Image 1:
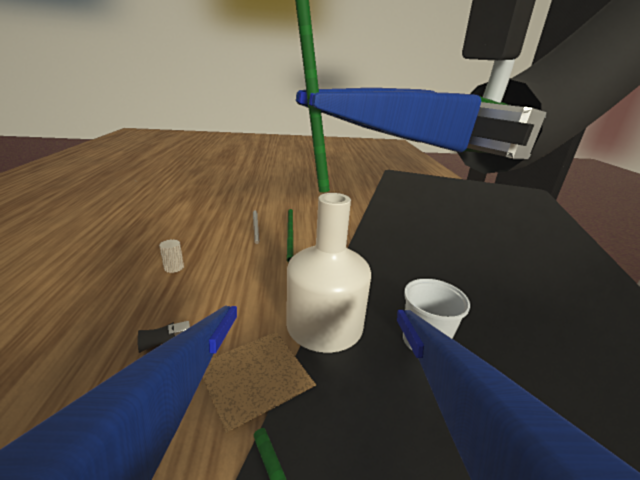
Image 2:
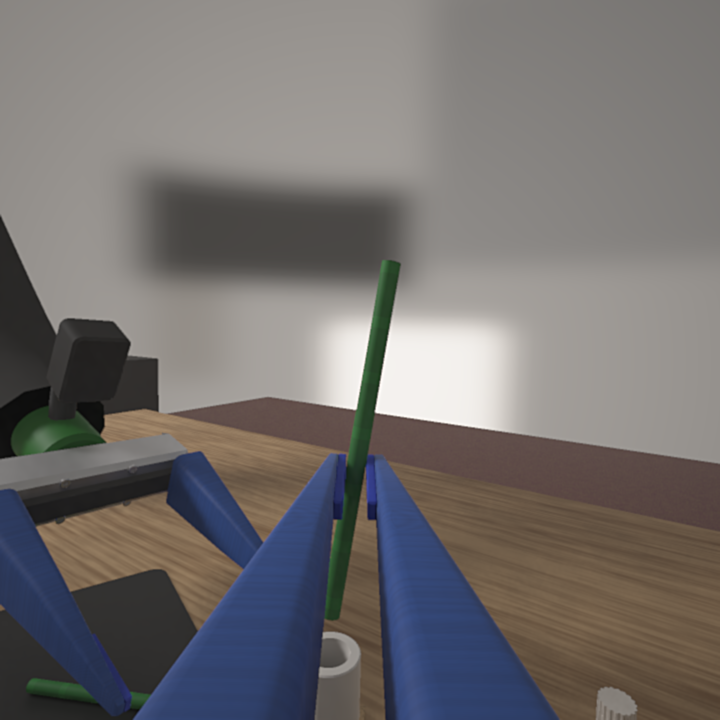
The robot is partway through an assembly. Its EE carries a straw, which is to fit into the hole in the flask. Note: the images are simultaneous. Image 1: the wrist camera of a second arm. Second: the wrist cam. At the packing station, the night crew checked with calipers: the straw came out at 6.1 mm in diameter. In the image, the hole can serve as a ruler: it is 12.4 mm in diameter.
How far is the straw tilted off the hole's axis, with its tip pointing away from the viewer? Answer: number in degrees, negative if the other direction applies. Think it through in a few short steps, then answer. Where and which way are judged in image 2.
If it were straight, the straw would be seen about 56° from end-on
It's seen about 62° from end-on
Its upper end leans 62 - 56 = 6° away from the viewer, so its tip points toward the viewer
=> -6
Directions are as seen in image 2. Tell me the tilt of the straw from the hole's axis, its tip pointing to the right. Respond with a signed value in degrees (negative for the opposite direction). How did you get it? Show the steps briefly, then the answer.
Tip at (330, 615)
50 mm back along its center line: (357, 455)
If it were straight, that would be at (333, 457)
The difference has a component of 25.0 px to the right
At about 3.25 px/mm, that's 25.0 / 3.25 = 7.7 mm
Its upper end leans asin(7.7 / 50) = 9° that way, so its tip points to the left
=> -9
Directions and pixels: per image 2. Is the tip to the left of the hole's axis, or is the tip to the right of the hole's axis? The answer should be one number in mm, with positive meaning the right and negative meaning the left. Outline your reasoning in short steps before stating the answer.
Tip at (330, 615), hole at (329, 652)
Gap along the axis ≈ 5.9 mm
Pushed straight in, it lands at (329, 633)
Its miss has a component of 0.2 px to the right
Scale that way ≈ 3.31 px/mm
Offset = 0.2 / 3.31 = 0.1 mm
=> 0.1
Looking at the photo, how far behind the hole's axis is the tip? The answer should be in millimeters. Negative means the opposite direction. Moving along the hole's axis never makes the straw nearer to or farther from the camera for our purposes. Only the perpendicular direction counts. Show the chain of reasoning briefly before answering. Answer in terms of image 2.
Image 2: tip at (330, 615), hole at (329, 652)
Image 1: tip at (324, 190), hole at (334, 198)
Let g be the gap along the axis, d the offset away from image 2's camera, and s the offset to the right in image 2
s ≈ 0.1 mm
In image 2 it looks 9.7 mm out along the axis: 0.8 g + 0.61 d = 9.7
In image 1 it looks 3.6 mm out along the axis: 0.94 g - 0.24 d + 0.25 s = 3.6
Solving: g = 5.9 mm, d = 8.2 mm
=> 8.2
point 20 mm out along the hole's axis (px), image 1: (337, 163)
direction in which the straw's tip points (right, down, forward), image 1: [0.12, 0.90, 0.41]
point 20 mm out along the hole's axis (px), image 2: (330, 587)
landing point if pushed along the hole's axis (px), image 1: (323, 201)
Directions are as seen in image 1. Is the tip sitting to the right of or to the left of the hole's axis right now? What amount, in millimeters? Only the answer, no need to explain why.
left, 6.0 mm
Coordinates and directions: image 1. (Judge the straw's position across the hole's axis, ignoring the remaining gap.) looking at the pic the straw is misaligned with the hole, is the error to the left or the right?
to the left
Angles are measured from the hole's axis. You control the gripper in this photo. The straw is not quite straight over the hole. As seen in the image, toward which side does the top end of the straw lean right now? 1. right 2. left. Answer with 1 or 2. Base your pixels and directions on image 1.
2
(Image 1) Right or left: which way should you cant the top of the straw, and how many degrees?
Right, 10 degrees
